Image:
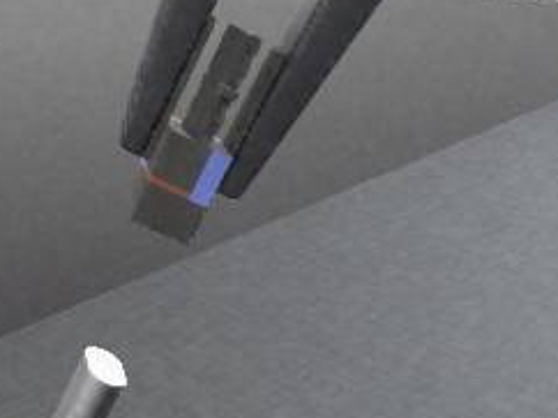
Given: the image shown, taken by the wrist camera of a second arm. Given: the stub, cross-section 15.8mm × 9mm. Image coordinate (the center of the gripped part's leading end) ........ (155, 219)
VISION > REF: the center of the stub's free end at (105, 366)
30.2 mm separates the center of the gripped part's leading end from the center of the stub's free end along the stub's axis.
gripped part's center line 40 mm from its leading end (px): (244, 34)
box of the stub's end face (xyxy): [85, 347, 126, 386]
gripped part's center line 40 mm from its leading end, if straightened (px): (246, 36)
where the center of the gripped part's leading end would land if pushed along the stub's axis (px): (97, 336)

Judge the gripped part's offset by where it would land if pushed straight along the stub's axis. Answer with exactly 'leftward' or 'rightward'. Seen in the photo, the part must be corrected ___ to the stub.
rightward

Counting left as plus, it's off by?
4.7 mm

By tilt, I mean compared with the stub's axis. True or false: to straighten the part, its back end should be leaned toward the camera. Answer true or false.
true

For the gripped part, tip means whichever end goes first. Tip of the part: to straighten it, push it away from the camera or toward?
Away

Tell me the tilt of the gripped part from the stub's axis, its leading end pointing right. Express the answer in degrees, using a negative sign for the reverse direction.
1

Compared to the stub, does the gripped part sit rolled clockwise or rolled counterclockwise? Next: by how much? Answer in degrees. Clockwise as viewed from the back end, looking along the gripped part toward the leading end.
clockwise, 7°

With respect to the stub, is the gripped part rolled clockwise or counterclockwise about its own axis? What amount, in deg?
clockwise, 7°

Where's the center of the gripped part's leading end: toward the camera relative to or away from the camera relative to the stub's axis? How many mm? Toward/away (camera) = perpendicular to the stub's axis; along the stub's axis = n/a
away, 13.5 mm
